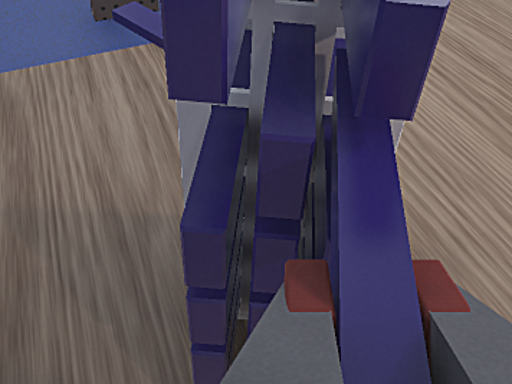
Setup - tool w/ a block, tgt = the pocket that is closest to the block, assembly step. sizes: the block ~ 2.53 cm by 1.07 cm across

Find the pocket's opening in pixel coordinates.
(350,67)

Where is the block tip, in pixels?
(353,86)

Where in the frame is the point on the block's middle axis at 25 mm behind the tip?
(358,157)

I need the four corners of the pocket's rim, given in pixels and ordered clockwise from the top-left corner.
(337,27), (379,30), (362,104), (324,100)

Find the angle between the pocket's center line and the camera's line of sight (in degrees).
37

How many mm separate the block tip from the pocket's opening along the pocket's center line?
8.2 mm

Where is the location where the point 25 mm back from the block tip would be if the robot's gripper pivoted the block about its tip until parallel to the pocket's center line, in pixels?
(362,157)

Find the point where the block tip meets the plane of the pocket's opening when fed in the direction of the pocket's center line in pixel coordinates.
(351,67)

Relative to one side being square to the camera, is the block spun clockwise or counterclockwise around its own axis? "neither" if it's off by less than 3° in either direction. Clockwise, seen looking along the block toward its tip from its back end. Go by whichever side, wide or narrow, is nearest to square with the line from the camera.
clockwise

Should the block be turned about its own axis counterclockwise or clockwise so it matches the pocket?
clockwise

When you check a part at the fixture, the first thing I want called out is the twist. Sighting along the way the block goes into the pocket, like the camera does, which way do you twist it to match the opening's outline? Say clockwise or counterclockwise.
clockwise

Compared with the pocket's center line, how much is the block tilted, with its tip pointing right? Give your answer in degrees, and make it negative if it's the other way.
2
